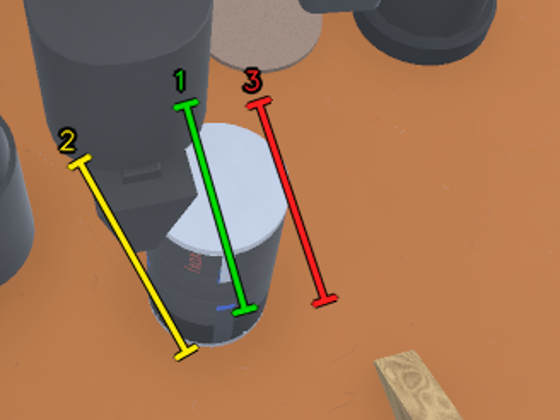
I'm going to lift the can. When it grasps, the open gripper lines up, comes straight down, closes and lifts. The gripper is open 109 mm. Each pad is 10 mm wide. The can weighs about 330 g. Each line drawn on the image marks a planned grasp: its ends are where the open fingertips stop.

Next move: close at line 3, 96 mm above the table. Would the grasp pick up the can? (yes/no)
no
